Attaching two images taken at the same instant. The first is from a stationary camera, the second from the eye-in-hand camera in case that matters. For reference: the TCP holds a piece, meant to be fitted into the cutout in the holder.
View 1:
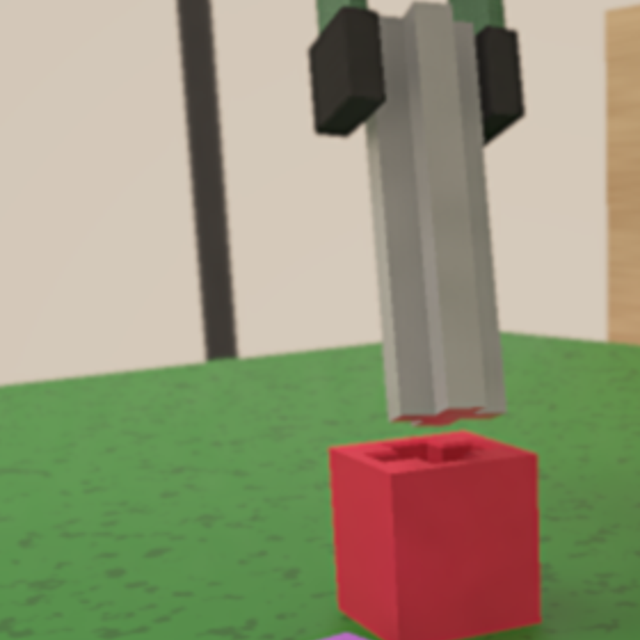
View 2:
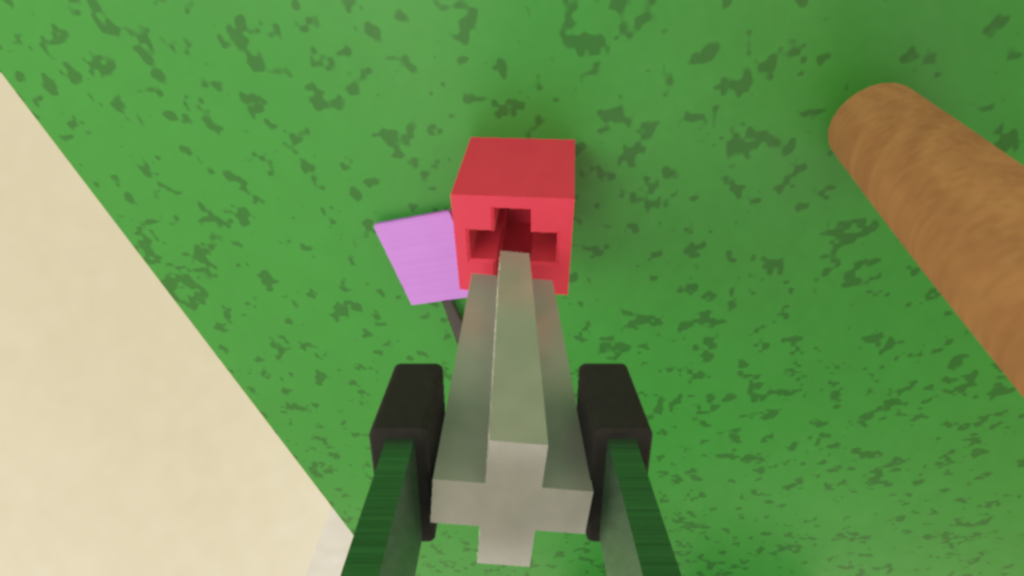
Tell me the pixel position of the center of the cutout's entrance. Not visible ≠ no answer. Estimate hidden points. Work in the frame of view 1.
(430, 450)
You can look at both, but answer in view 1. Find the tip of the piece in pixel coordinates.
(447, 417)
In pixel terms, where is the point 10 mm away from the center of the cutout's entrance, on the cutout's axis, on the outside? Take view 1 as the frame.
(428, 404)
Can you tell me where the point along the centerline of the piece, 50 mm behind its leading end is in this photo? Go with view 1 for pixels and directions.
(428, 183)
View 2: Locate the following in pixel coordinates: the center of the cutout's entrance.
(512, 247)
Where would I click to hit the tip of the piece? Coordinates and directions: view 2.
(510, 290)
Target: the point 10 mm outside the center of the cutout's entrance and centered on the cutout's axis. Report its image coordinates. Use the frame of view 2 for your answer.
(509, 268)
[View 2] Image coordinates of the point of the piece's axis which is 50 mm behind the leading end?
(510, 382)
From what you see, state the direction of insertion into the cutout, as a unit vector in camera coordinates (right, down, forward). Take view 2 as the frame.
[0.09, -0.64, 0.77]
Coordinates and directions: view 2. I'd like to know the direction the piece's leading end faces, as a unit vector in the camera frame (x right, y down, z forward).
[0.00, -0.38, 0.93]
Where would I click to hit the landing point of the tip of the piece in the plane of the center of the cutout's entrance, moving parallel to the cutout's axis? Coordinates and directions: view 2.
(513, 272)
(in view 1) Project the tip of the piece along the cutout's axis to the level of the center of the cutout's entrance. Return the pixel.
(449, 457)
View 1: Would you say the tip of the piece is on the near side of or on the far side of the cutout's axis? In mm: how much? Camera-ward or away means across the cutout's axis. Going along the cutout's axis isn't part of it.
Near side, 8.1 mm
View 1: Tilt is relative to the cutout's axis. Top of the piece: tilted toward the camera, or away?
Away
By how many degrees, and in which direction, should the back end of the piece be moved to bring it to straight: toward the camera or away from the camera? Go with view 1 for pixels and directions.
18°, toward the camera
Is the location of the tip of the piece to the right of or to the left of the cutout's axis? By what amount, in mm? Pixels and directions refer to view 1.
Right, 4.0 mm
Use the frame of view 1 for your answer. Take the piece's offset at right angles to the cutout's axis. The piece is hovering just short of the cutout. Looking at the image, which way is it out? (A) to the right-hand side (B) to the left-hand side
A
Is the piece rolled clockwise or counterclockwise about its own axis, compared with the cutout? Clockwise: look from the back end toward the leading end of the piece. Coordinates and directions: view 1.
Clockwise
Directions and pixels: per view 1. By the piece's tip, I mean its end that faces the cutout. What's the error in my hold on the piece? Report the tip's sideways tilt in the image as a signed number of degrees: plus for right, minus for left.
3°
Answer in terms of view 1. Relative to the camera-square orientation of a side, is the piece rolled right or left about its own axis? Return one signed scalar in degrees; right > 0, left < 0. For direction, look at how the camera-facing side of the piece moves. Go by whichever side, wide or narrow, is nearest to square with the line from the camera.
20
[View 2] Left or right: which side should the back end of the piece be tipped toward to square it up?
Left
